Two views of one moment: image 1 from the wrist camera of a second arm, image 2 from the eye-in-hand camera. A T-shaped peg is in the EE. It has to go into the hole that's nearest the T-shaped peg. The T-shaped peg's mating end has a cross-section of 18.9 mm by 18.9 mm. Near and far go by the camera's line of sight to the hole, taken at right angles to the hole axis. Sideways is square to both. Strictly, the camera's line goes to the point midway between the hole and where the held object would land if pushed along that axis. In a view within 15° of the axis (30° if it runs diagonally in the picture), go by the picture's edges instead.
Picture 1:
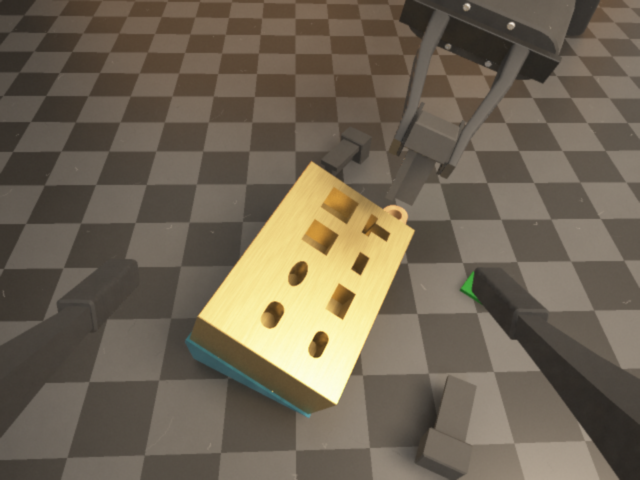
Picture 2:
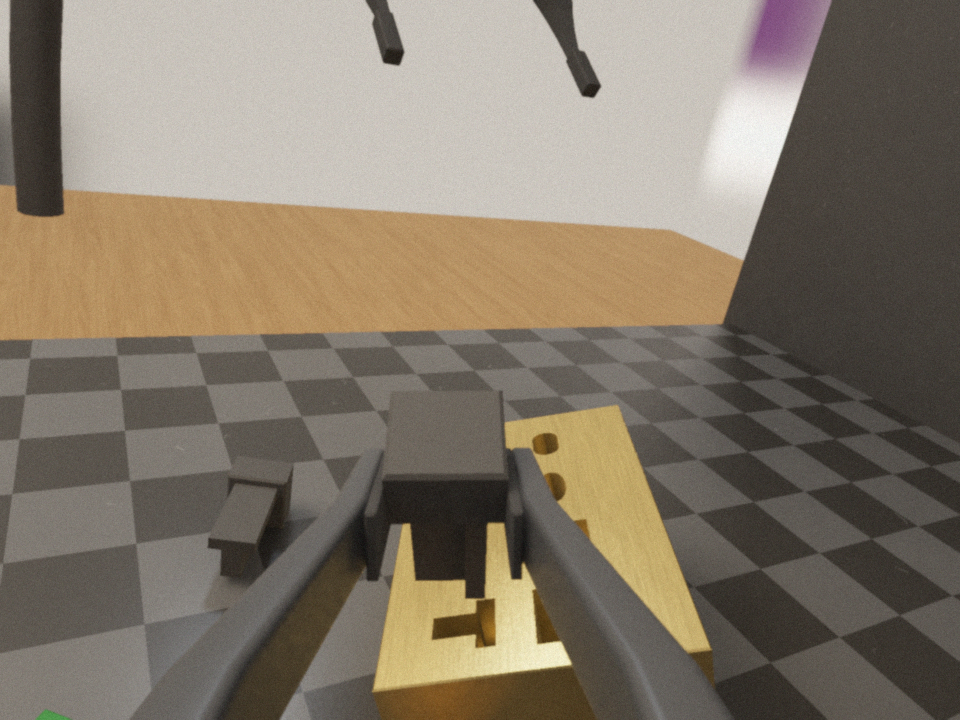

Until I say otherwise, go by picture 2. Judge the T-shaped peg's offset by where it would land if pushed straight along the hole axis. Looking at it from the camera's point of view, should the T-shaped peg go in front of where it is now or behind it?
behind
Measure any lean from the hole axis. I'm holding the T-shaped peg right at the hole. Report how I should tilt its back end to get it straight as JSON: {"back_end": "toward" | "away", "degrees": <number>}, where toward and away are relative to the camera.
{"back_end": "away", "degrees": 21}
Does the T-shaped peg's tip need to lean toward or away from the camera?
It needs to lean toward the camera.
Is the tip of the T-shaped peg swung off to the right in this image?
No.
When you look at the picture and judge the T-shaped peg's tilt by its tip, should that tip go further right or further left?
The tip should go further right.
